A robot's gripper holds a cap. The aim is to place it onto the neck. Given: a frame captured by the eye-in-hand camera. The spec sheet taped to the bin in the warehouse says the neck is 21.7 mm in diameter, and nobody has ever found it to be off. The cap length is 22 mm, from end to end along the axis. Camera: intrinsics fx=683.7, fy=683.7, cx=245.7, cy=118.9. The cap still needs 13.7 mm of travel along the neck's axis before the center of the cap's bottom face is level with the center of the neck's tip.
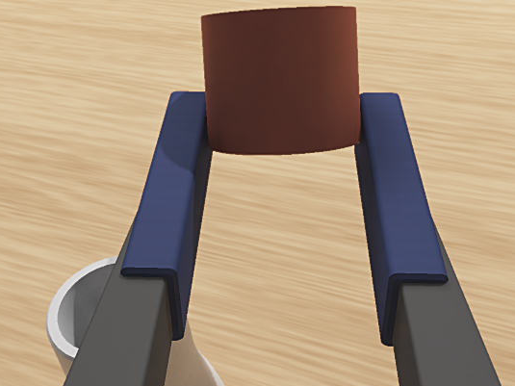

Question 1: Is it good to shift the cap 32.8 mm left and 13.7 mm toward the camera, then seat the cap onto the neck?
Not yet. Swing the cap's top 8° left and 29° toward the camera, pivoting on its bottom. Then make that move, and slide it straight on.
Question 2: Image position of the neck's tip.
[113, 304]
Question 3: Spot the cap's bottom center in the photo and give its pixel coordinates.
[284, 143]
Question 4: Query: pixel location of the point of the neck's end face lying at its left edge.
[47, 319]
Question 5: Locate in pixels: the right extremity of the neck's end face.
[177, 289]
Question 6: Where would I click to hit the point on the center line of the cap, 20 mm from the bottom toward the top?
[278, 24]
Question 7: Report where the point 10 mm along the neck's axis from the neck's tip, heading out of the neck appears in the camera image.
[98, 261]
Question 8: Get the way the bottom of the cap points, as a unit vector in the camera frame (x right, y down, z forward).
[0.05, 0.99, 0.10]
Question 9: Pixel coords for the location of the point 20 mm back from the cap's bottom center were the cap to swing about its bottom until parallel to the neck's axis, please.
[273, 40]
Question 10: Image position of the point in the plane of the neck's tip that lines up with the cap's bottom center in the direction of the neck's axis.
[290, 203]
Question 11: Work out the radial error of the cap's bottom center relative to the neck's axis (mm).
35.6 mm
